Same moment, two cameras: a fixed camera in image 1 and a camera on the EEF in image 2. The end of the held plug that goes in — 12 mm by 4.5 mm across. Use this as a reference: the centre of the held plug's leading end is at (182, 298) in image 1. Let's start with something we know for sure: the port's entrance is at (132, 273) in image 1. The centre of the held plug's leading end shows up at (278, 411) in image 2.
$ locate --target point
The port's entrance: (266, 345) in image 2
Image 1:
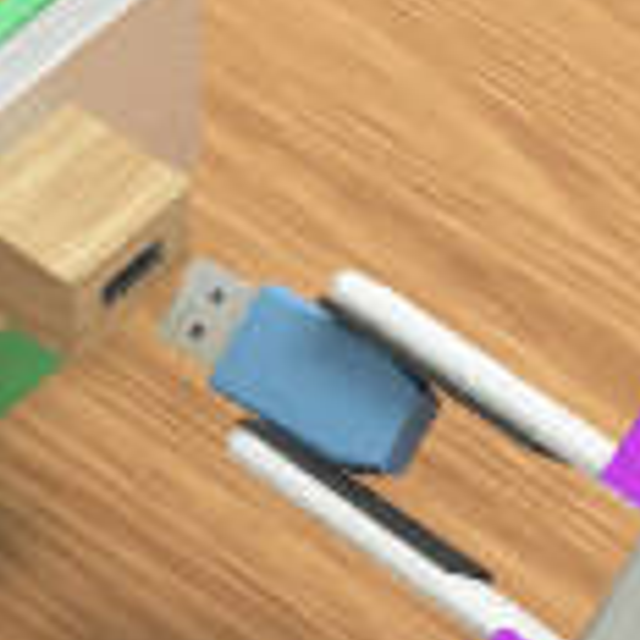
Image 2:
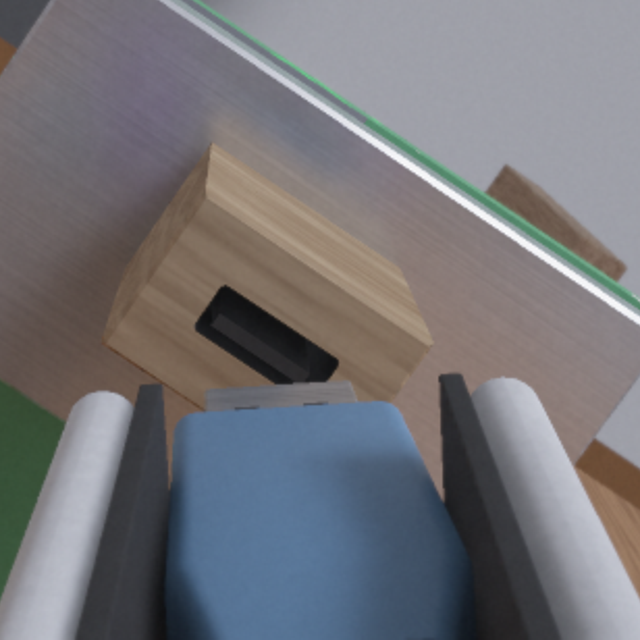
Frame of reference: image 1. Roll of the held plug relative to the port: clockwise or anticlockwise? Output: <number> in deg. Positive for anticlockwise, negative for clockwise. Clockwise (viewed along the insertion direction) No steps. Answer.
37.4

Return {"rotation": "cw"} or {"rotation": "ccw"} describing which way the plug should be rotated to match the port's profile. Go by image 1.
{"rotation": "cw"}

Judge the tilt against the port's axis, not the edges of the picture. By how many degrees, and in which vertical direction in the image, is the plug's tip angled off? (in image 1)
2.1° down

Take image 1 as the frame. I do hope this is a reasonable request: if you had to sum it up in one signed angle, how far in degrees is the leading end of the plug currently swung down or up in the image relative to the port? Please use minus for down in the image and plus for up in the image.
-2.1°

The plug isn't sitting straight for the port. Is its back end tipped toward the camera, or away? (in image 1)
Toward

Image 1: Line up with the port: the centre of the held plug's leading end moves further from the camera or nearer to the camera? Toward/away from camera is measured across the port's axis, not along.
nearer

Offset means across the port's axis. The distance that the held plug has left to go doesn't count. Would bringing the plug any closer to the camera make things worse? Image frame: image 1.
No
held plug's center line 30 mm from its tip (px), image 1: (355, 402)
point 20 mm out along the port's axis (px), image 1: (246, 349)
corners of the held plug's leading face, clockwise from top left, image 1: (196, 255), (211, 262), (167, 340), (152, 334)
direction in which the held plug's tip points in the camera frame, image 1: [-0.77, -0.45, 0.46]
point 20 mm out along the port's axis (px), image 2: (272, 450)
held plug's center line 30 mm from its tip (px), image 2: (316, 608)
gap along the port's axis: 6.7 mm
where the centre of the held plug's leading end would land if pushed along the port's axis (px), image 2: (276, 378)
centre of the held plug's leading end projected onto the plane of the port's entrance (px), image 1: (144, 273)
